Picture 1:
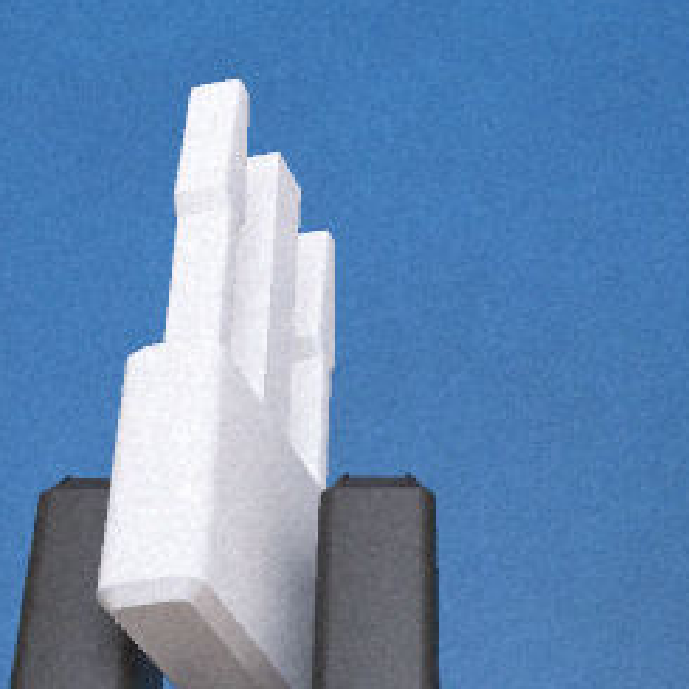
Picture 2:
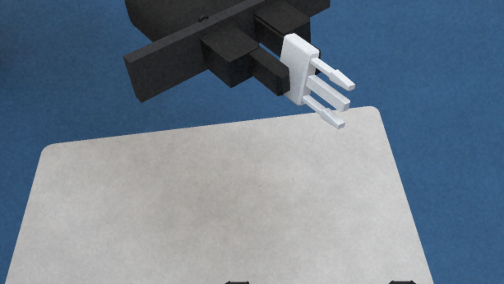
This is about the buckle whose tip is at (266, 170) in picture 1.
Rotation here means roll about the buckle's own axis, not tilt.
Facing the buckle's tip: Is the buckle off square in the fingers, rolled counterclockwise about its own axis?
no
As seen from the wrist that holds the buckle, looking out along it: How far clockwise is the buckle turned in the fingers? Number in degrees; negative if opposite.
-16.4
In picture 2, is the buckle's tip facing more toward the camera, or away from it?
toward
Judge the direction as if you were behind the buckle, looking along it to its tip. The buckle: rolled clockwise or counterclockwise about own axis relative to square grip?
counterclockwise
